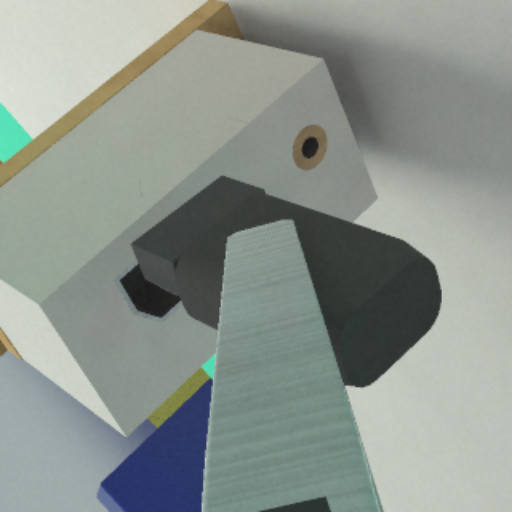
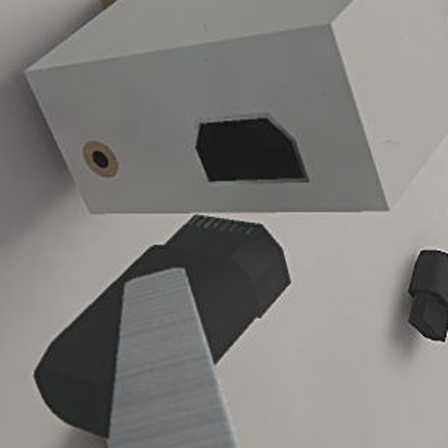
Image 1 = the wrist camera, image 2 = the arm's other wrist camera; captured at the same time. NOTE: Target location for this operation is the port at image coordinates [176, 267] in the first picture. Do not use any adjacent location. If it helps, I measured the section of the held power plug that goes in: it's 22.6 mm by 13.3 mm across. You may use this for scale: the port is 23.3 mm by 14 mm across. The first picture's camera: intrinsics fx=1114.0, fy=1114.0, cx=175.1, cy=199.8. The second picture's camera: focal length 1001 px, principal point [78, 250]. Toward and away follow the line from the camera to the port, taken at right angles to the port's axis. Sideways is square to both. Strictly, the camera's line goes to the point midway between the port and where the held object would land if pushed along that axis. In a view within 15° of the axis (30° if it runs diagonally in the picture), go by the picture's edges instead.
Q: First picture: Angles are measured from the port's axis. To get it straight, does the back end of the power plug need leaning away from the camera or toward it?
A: Toward the camera
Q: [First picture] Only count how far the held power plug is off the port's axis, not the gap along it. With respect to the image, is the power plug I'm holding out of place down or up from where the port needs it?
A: up
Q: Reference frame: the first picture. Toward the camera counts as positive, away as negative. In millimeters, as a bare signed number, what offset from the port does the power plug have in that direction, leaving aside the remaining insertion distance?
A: 12.6
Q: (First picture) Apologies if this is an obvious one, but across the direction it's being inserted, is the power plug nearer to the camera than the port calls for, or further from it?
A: nearer
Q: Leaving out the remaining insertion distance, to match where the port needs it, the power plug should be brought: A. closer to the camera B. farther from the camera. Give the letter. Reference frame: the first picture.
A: B
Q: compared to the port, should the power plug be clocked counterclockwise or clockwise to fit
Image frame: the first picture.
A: counterclockwise
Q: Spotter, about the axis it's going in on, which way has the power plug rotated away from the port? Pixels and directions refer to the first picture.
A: Clockwise
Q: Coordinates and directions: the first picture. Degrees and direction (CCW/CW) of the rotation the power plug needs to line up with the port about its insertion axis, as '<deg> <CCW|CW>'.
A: 7 CCW
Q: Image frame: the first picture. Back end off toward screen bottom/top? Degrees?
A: Toward screen top, 2°
